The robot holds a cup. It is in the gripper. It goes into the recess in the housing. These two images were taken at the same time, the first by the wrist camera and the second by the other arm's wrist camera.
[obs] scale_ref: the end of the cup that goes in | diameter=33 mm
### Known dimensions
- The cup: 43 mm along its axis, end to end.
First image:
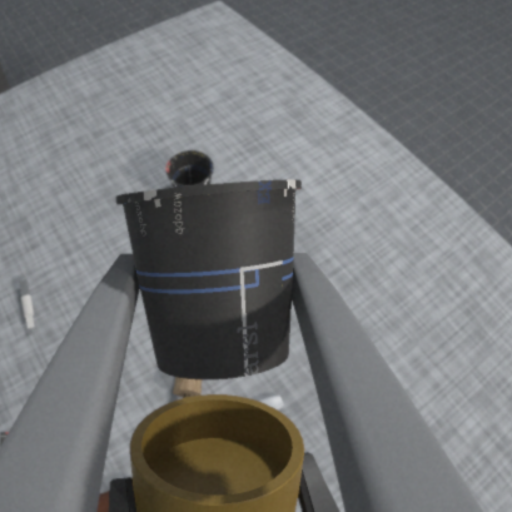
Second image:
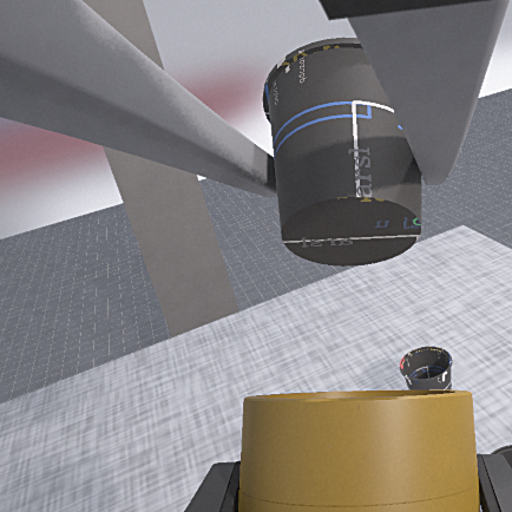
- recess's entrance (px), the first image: (217, 442)
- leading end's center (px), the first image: (222, 358)
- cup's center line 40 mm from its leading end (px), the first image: (209, 199)
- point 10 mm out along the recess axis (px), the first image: (217, 416)
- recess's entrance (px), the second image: (358, 393)
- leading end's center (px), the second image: (351, 235)
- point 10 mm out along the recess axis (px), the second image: (358, 349)
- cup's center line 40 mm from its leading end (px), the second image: (346, 108)
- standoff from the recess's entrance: 35.7 mm
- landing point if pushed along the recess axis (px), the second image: (353, 395)
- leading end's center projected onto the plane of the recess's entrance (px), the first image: (220, 462)
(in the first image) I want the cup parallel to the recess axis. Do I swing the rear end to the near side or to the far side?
near side
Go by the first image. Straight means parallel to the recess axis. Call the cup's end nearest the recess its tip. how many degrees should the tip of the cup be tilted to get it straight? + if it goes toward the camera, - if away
-15°
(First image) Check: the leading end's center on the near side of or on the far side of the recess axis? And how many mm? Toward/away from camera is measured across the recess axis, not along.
near side, 9.3 mm
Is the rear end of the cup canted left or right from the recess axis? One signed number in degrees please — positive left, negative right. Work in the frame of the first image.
6
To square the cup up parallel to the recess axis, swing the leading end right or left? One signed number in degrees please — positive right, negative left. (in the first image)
-6
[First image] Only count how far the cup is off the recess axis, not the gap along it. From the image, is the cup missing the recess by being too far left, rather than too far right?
No
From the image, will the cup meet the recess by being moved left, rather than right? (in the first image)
Yes
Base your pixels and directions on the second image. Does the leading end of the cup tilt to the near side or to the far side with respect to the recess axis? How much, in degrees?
near side, 16°
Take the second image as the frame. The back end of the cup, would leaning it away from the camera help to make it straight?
No
